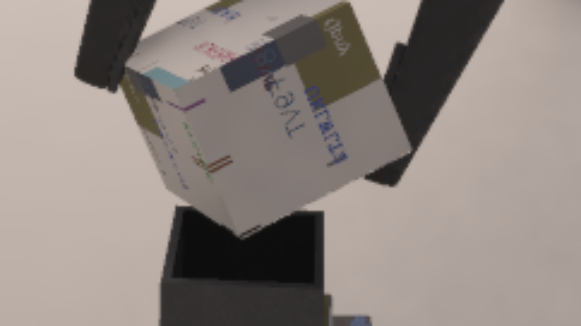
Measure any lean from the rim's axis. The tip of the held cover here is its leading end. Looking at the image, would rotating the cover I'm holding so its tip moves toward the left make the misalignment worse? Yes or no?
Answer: No

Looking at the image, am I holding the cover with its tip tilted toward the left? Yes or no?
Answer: No

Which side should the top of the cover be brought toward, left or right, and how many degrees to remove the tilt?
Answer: Right, 23.8°

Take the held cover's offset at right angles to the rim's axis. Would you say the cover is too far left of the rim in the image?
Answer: No

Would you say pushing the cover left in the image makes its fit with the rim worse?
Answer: No

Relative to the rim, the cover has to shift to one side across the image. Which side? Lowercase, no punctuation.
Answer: left

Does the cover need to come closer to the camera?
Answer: Yes.

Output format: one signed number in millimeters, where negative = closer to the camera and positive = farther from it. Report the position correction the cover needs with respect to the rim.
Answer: -10.7

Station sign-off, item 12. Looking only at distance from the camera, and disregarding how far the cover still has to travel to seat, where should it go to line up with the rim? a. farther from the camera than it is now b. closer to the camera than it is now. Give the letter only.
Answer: b
